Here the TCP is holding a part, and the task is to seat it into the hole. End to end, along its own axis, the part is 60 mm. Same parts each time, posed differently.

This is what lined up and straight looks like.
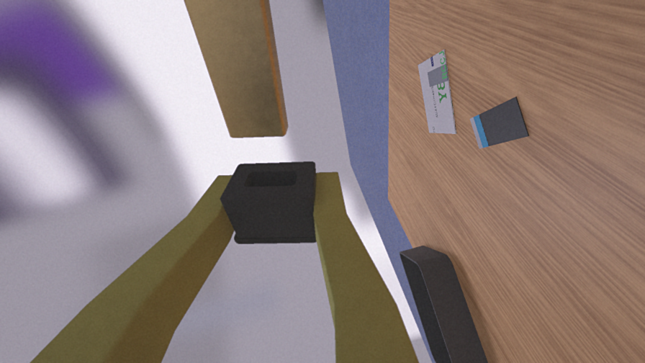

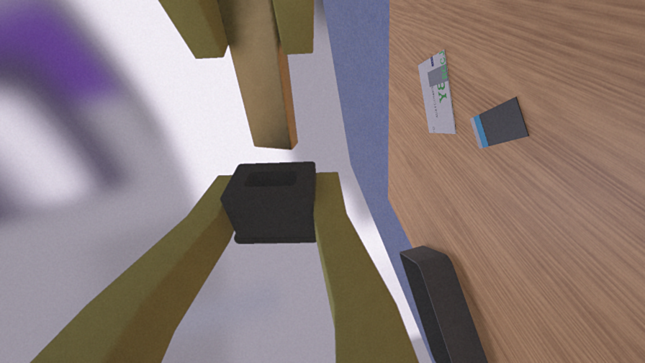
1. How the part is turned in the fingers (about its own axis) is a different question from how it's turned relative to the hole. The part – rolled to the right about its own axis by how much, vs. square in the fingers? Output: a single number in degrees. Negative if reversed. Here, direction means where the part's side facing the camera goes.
-14
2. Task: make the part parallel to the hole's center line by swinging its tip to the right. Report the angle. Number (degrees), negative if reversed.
1
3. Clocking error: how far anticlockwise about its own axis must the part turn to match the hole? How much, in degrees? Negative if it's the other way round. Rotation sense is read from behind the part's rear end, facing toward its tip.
14
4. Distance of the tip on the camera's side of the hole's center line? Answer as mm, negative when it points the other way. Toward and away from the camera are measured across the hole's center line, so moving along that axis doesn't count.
-16.5
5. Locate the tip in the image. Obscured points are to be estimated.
(276, 145)
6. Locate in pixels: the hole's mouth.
(271, 178)
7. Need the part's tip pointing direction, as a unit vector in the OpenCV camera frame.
[0.05, 0.81, 0.59]

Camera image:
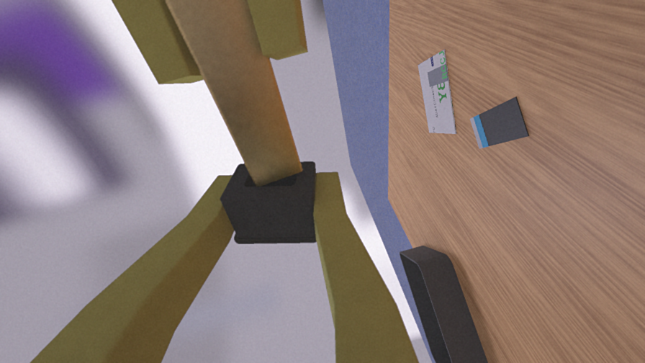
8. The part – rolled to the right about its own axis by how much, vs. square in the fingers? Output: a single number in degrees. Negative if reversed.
19
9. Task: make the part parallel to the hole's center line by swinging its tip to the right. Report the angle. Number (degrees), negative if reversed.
-7
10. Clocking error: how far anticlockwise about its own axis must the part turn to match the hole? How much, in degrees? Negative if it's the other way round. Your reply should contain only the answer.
-20
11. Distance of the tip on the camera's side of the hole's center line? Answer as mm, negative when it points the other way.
1.0
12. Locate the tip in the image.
(278, 174)
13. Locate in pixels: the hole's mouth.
(271, 178)
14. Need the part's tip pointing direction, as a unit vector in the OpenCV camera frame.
[0.18, 0.76, 0.62]
